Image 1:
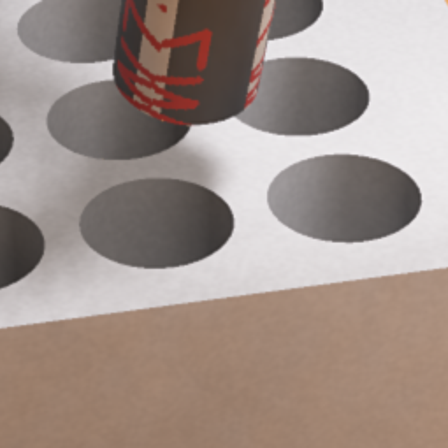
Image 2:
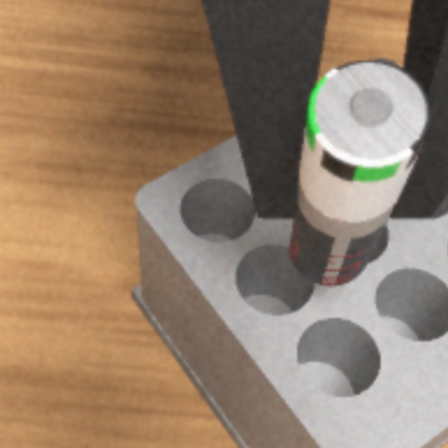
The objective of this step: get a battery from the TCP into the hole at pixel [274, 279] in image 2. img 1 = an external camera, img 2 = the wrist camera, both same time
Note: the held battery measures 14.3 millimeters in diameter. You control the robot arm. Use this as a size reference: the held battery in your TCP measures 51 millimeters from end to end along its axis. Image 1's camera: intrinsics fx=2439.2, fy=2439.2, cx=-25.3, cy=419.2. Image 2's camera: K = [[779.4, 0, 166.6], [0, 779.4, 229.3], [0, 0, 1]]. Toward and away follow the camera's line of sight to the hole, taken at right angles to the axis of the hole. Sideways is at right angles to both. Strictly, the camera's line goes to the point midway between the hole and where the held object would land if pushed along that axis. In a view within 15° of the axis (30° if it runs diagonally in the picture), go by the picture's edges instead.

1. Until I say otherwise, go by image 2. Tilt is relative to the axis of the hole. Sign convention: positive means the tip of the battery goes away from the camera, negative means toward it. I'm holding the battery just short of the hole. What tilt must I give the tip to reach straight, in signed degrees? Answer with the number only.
-11

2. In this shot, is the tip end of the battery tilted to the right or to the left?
It's tilted to the right.

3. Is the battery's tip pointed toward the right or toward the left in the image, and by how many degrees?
Toward the right, 2°

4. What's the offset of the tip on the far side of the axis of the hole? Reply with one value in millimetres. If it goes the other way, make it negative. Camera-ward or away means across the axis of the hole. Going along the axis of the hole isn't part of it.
+3.2

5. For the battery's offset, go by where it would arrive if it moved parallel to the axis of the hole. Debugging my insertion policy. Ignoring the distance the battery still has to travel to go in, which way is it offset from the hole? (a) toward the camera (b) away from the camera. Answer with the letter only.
b
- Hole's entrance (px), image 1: (156, 222)
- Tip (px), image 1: (185, 77)
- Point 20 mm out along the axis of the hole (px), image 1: (155, 45)
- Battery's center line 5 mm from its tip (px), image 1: (191, 38)
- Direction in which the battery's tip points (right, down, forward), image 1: [-0.06, 0.65, 0.76]
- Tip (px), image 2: (329, 248)
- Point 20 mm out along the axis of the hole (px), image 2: (289, 225)
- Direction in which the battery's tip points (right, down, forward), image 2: [0.10, 0.35, 0.93]
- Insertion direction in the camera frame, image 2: [0.00, 0.51, 0.86]
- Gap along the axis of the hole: 11.5 mm
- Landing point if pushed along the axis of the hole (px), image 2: (318, 277)
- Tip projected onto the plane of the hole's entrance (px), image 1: (185, 176)
